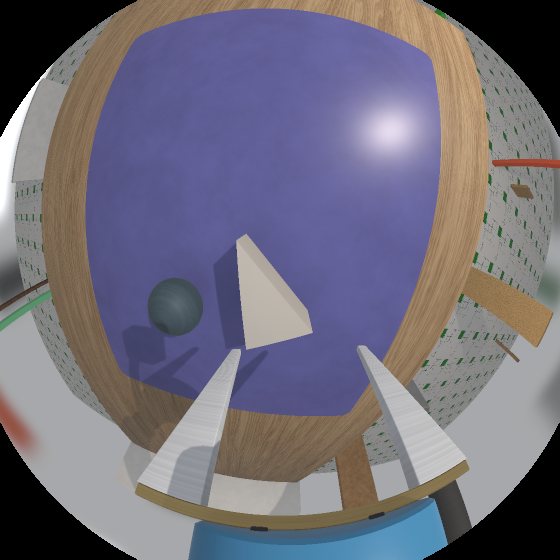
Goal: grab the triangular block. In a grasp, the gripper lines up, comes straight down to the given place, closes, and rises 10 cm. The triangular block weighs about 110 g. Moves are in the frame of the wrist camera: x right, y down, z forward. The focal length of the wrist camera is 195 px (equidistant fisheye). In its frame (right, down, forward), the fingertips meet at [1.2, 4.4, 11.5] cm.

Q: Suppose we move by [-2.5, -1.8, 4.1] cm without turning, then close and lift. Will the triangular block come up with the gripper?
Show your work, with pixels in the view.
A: Open fingertips: [220, 311] and [309, 311]
Their height above the table: 4.4 cm
Way in: clear.
Between the pads: nothing. They close 0.3 cm short of it.
Answer: No

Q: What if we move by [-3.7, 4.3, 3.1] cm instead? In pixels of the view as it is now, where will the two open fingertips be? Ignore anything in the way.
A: [209, 381] and [295, 385]

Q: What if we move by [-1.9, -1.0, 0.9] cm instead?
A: [215, 330] and [326, 330]
